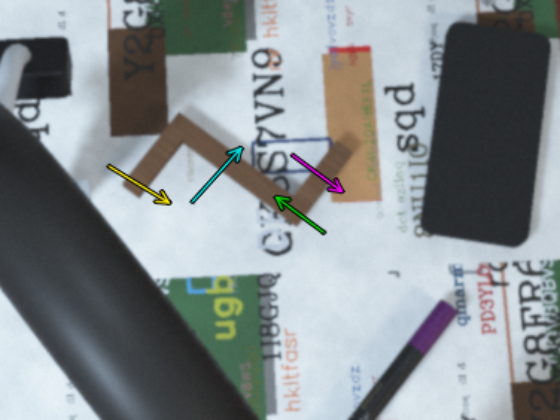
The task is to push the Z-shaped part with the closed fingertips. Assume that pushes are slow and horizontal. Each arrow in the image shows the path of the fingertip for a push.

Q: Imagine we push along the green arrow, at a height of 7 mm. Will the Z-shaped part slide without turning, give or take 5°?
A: Yes
